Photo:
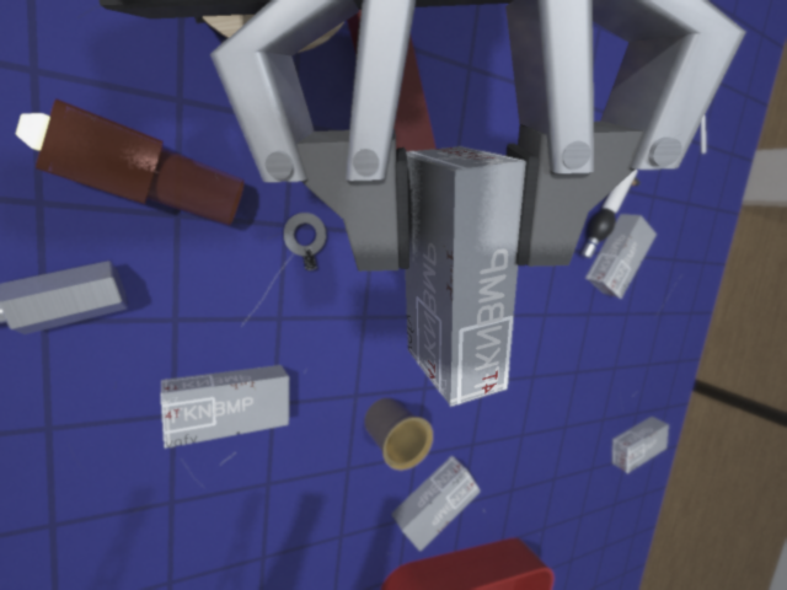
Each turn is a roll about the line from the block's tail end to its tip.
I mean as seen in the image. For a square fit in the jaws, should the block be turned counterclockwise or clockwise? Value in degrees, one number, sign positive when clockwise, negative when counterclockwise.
22
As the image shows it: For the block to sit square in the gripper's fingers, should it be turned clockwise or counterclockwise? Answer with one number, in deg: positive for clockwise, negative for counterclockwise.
22
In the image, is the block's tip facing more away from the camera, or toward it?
away
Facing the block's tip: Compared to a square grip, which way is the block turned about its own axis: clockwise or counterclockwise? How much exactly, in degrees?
22 degrees clockwise
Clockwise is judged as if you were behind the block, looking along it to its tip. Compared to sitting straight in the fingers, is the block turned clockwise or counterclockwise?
counterclockwise
